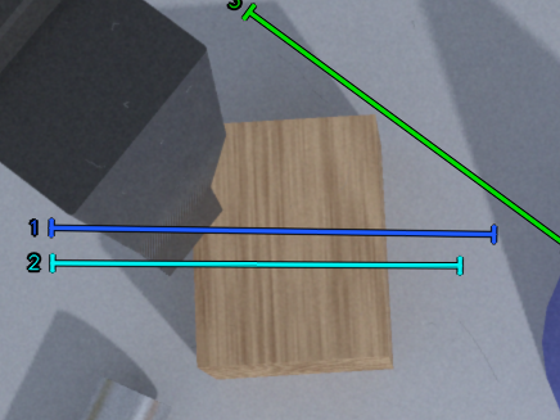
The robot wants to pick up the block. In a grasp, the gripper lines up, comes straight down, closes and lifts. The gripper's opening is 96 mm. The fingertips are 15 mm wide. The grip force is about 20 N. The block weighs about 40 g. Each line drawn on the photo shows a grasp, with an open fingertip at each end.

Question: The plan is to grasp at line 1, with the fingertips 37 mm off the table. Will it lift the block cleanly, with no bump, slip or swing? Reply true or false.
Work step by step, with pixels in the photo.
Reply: Open fingertips: [51, 227] and [494, 234]
Way in: clear.
Between the pads: nothing. They close 8 mm short of it.
Answer: false
